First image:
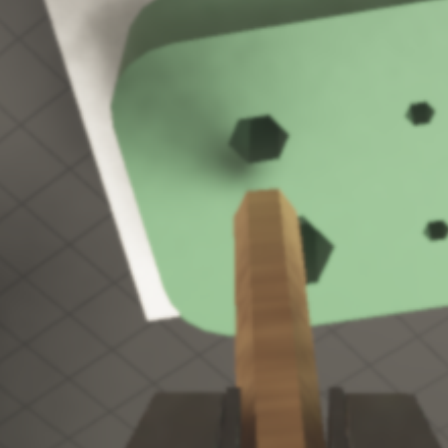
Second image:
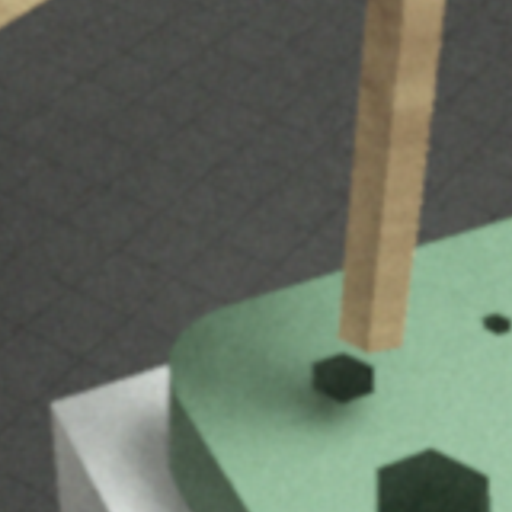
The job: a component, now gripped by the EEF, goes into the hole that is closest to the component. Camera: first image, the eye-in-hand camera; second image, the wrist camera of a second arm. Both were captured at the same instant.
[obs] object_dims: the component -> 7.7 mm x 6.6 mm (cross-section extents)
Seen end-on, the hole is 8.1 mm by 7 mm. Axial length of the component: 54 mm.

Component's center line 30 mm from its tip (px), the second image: (399, 65)
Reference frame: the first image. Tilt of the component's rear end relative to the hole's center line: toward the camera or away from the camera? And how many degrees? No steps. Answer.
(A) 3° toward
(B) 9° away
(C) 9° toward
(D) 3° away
C
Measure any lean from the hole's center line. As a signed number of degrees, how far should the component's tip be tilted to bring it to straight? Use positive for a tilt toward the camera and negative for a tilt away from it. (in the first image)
+9°
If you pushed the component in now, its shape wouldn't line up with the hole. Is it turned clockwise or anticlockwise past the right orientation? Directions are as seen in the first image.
It's turned clockwise past it.
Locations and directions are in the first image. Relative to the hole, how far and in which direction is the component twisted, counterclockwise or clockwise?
It's twisted 7° clockwise.
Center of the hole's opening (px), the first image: (258, 139)
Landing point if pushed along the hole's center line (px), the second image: (362, 401)
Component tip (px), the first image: (264, 212)
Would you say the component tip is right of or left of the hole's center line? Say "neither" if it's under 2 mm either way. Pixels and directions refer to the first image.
neither
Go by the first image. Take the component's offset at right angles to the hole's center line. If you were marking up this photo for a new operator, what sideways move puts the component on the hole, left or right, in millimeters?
Left, 0.9 mm
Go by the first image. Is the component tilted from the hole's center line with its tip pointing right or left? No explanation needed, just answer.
Left
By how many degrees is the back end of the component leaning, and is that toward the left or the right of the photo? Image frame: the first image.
2°, toward the right.
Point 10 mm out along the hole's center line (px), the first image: (257, 185)
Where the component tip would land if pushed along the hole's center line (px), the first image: (265, 164)
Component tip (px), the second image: (371, 334)
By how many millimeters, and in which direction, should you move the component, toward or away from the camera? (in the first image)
3.9 mm toward the camera
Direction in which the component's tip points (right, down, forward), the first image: [-0.07, -0.35, 0.93]
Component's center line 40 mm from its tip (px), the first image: (280, 430)
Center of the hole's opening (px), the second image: (343, 377)
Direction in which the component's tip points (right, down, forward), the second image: [-0.08, 0.81, 0.58]
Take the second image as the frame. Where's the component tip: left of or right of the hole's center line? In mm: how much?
Right, 2.4 mm
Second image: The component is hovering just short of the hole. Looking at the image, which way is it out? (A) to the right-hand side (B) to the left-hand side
A
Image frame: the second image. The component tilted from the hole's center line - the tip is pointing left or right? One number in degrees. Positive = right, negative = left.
1
